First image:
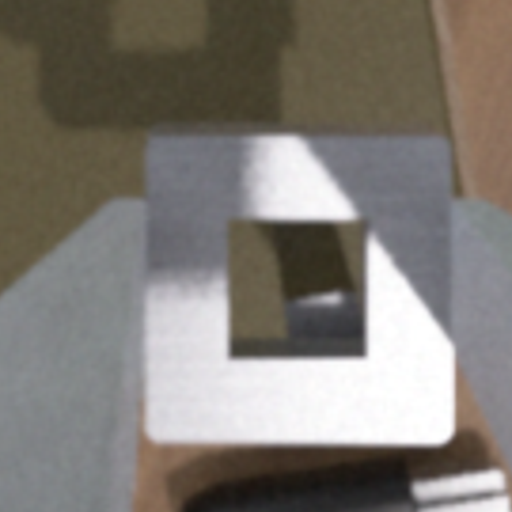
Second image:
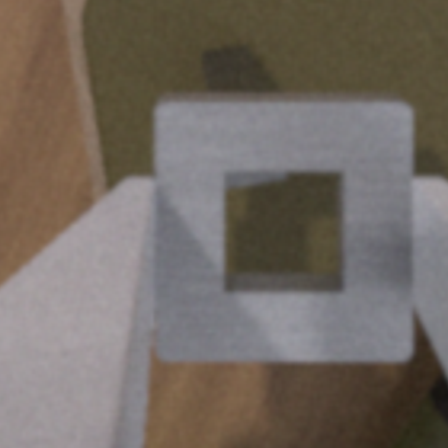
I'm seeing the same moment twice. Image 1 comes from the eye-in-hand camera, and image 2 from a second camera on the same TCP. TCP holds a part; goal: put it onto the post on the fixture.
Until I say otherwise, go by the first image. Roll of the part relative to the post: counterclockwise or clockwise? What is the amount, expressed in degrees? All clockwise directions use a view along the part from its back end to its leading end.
Clockwise, 9°
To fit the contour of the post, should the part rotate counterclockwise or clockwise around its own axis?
Counterclockwise
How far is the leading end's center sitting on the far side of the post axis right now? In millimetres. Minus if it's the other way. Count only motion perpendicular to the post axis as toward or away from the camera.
-9
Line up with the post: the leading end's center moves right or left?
Right
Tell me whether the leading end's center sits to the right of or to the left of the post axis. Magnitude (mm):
Left, 2 mm
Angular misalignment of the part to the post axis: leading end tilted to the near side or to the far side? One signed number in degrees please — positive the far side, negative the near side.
-3
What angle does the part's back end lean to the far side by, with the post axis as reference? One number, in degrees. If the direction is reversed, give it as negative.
3
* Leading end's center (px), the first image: (293, 269)
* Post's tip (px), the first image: (326, 334)
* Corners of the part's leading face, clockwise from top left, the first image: (147, 122), (440, 122), (440, 415), (147, 415)
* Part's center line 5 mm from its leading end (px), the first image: (297, 282)
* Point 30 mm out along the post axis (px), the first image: (347, 430)
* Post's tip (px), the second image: (250, 153)
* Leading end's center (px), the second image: (279, 216)
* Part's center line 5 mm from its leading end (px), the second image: (282, 227)
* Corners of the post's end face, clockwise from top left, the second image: (214, 127), (277, 116), (286, 178), (224, 189)
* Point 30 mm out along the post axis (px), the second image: (270, 225)
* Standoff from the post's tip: 2 mm
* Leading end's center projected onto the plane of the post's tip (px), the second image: (278, 210)
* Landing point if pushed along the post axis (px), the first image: (292, 264)
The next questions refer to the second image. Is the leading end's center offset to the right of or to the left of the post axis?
Right
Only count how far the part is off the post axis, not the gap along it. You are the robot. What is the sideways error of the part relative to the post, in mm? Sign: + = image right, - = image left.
+1 mm
